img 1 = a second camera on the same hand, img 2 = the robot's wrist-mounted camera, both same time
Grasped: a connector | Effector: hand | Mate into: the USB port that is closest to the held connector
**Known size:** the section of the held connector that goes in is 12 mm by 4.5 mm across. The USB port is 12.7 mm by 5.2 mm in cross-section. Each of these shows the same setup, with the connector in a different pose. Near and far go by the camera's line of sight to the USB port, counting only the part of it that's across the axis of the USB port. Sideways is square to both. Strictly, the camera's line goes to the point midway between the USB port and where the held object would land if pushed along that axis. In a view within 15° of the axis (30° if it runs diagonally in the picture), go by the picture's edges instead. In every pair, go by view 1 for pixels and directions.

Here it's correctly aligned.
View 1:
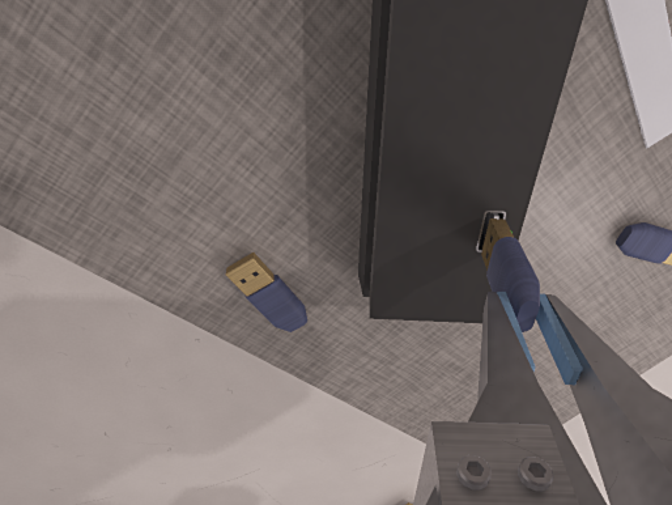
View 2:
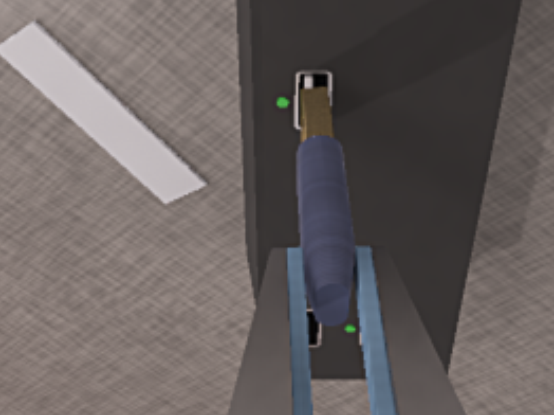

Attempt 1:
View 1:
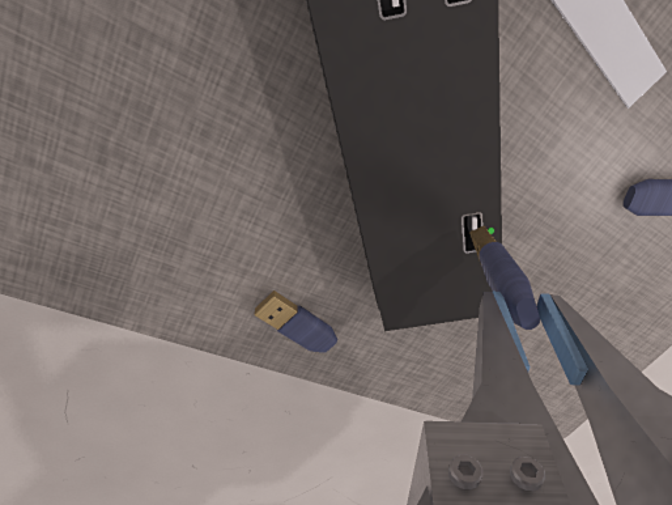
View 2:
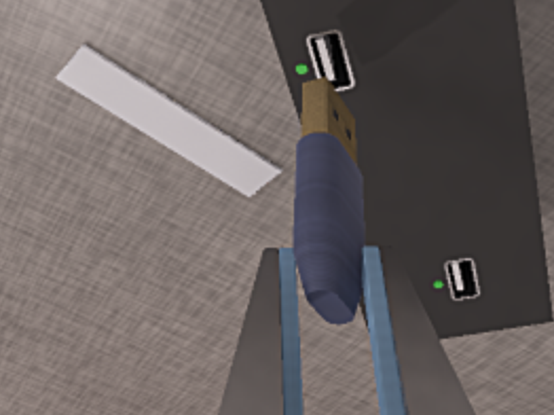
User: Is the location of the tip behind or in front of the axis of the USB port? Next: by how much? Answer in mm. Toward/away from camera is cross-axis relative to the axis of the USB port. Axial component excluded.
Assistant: 0.6 mm in front
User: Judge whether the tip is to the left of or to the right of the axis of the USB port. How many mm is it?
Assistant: 1.4 mm right
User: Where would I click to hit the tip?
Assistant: (482, 245)
